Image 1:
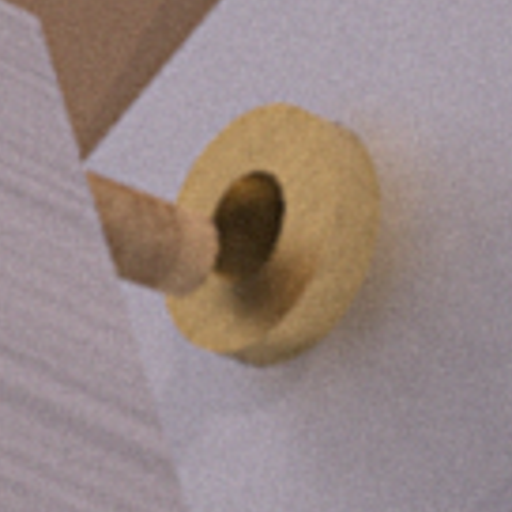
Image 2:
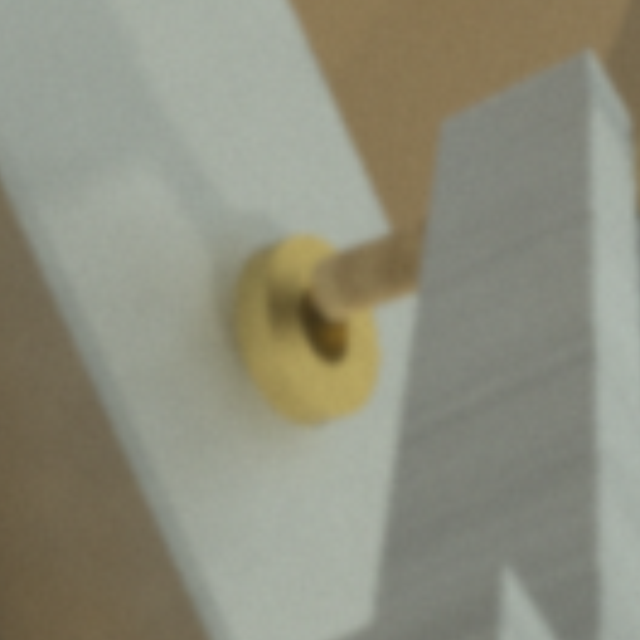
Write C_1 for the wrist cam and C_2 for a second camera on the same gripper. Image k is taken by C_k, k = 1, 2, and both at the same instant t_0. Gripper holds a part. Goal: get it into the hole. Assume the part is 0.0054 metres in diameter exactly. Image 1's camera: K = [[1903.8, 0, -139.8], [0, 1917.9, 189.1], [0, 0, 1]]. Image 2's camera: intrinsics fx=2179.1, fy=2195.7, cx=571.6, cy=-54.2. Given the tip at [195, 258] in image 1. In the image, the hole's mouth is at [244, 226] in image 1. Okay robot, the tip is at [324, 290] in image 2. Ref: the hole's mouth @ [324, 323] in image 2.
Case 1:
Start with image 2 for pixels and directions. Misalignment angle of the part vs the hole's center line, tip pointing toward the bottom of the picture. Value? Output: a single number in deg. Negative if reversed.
0

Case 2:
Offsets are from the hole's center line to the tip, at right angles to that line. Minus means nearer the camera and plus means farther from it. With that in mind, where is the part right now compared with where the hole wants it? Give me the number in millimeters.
-1.5 mm

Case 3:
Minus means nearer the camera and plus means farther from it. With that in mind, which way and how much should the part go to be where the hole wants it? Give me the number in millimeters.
+1.5 mm

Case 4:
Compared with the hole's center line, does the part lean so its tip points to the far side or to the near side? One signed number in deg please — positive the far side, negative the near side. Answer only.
0

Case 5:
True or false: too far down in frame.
False
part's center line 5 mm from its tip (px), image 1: [130, 234]
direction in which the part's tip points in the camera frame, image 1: [0.85, 0.30, 0.44]
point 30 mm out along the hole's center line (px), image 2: [629, 218]
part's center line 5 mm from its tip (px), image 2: [372, 273]
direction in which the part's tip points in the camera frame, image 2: [-0.84, 0.35, 0.41]
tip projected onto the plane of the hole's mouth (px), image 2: [305, 297]
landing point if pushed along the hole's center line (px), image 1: [220, 268]
